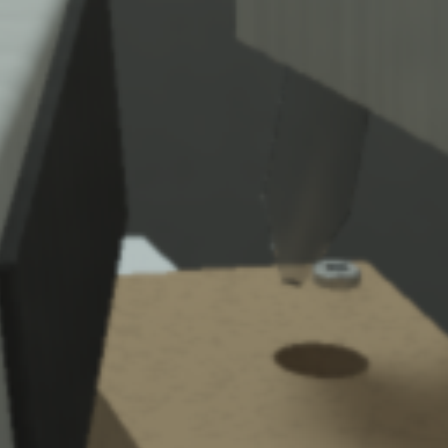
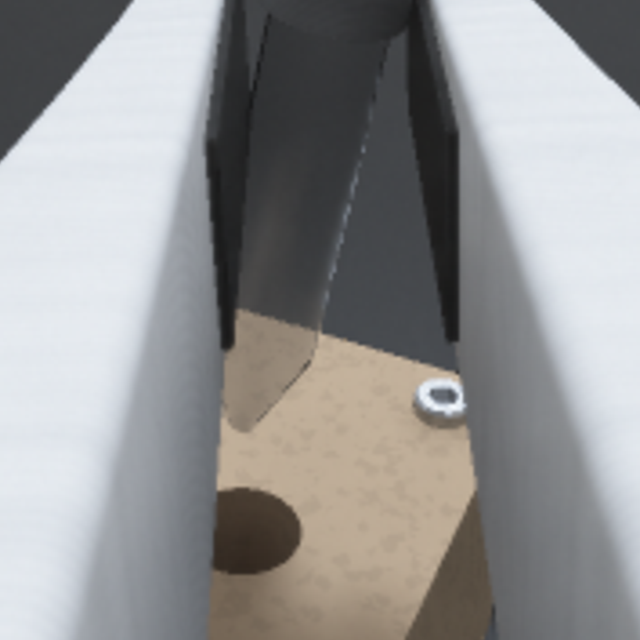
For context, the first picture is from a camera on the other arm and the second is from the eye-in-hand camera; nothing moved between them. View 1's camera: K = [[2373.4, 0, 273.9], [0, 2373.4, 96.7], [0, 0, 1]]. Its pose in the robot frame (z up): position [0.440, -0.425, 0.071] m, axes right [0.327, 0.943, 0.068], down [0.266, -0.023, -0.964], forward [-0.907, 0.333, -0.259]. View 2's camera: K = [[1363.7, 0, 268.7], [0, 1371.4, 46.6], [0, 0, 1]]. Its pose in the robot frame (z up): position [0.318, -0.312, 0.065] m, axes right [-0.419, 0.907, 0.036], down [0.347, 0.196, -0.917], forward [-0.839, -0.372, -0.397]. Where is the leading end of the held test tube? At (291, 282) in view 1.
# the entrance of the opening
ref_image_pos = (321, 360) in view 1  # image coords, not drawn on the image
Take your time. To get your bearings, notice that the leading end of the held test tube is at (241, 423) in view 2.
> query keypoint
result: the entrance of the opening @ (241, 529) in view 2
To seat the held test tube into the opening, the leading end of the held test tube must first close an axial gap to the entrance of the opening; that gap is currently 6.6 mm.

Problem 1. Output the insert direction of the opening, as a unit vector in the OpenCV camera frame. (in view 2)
[-0.04, 0.92, 0.40]

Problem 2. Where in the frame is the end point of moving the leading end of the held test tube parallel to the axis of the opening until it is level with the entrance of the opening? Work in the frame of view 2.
(239, 489)

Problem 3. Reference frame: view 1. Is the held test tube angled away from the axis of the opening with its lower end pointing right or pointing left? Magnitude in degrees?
left, 6.2°

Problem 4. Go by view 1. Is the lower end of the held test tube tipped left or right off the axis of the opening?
left

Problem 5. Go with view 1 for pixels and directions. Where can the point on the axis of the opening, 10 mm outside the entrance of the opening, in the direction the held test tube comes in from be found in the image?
(329, 260)

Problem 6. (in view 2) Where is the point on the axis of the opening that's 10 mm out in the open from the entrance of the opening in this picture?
(245, 424)

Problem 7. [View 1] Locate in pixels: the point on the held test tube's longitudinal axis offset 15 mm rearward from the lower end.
(320, 130)

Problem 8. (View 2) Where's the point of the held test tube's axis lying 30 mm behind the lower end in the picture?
(317, 78)

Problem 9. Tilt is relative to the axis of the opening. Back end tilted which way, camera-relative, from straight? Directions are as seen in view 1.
Away from the camera.

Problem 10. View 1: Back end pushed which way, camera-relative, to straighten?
Toward the camera.

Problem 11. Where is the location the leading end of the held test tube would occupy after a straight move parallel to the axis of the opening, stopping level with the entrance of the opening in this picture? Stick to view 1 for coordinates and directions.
(287, 347)

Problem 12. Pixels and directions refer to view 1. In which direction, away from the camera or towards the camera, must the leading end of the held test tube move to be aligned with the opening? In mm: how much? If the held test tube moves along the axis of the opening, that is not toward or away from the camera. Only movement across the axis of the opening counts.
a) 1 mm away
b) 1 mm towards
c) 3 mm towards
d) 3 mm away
c

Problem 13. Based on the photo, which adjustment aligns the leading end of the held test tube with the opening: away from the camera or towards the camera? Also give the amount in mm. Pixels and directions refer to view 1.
towards, 3 mm

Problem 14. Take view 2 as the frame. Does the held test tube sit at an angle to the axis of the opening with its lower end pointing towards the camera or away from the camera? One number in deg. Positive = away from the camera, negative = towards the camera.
0.4
